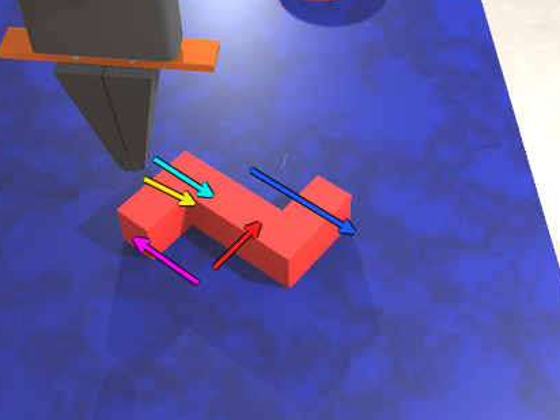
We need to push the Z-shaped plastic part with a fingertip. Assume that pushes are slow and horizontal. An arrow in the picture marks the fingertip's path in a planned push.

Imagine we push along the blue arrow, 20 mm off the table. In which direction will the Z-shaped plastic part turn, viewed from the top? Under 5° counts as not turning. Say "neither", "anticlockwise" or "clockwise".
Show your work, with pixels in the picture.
The push goes from (252, 170) to (352, 231).
In the picture, it goes mostly right.
The center of mass is at (235, 217).
The push's line passes above the center of mass.
Pushing right, above the center of mass, turns it clockwise.
Answer: clockwise
